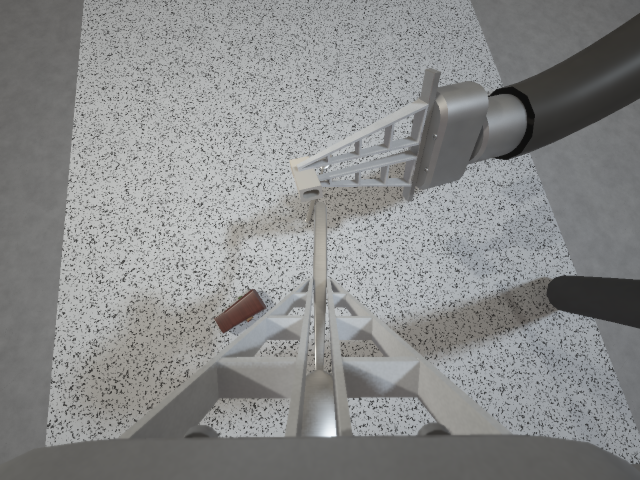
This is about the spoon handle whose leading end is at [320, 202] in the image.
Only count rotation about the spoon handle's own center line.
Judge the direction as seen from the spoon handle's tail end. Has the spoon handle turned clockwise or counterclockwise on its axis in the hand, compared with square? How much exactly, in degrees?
Clockwise, 8°

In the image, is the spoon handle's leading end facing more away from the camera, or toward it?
Away
